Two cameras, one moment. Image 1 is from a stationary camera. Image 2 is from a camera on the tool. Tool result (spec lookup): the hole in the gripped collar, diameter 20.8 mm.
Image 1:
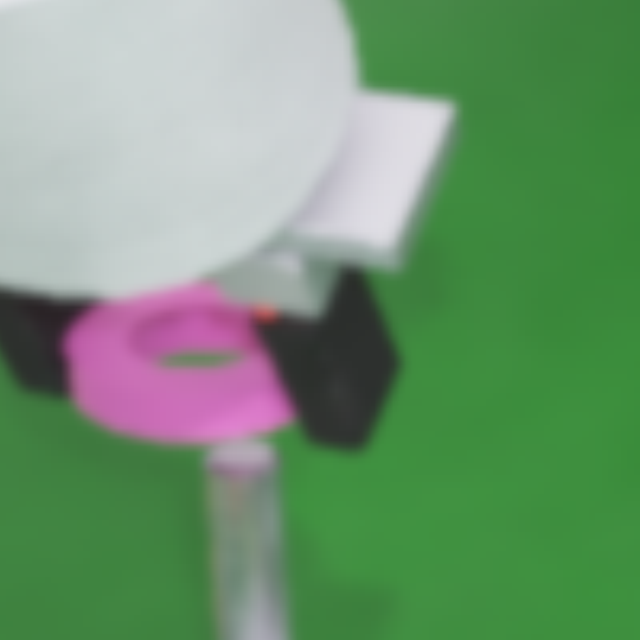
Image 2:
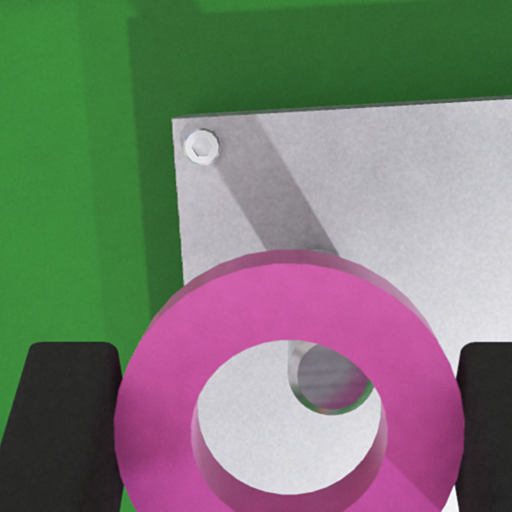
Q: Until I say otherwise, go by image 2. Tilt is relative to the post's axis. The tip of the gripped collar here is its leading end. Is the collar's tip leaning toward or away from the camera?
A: It's leaning toward the camera.
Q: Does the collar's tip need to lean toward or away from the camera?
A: It needs to lean away from the camera.
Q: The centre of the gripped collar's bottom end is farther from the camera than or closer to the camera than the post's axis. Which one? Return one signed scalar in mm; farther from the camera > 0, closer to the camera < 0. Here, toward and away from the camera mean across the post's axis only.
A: +0.1
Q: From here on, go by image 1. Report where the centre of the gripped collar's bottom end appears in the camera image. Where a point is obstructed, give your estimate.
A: (203, 382)
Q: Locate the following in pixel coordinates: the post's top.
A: (242, 453)
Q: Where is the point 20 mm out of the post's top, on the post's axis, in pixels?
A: (234, 325)
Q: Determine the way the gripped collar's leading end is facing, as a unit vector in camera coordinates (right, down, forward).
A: [0.00, 0.80, 0.61]
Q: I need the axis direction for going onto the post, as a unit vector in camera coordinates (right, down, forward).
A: [-0.02, 0.82, 0.58]
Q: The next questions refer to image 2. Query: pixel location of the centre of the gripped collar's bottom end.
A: (289, 408)
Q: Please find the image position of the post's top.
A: (332, 375)
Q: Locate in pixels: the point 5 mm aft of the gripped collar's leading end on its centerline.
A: (289, 426)
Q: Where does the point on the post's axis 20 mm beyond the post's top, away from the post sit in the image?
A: (341, 436)
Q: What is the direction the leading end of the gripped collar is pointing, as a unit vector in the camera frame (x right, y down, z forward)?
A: [0.00, -0.16, 0.99]
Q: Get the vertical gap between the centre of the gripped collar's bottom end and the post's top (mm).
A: 10.5 mm
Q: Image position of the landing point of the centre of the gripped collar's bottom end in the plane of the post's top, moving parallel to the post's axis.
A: (289, 379)
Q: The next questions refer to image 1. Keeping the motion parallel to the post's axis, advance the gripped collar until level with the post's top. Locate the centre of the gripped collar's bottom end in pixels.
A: (207, 448)
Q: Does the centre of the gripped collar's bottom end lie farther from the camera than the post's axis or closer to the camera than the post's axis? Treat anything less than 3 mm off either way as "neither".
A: neither
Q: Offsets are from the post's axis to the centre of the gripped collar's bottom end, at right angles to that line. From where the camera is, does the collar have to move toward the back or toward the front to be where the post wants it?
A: front
